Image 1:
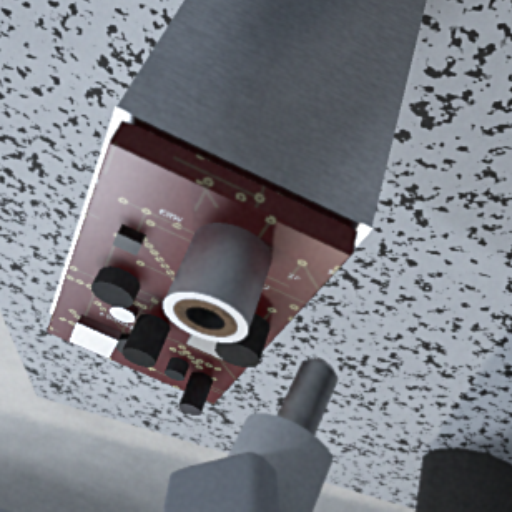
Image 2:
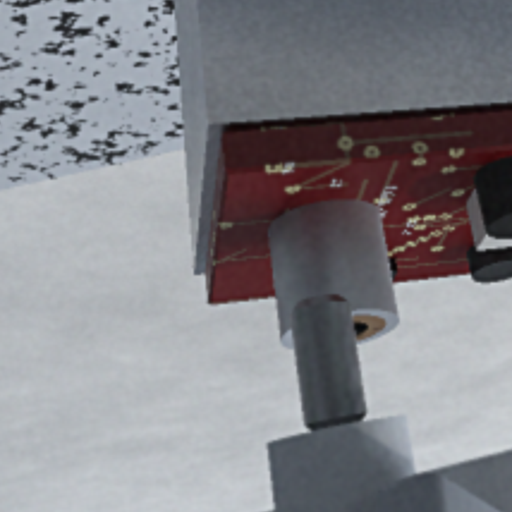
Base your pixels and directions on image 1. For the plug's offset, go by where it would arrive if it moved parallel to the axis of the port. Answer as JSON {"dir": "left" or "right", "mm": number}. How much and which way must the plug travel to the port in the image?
{"dir": "left", "mm": 17.4}
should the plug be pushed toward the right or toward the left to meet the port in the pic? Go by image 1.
toward the left
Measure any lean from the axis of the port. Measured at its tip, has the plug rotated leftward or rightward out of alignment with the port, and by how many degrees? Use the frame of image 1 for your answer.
Rightward, 9.1°
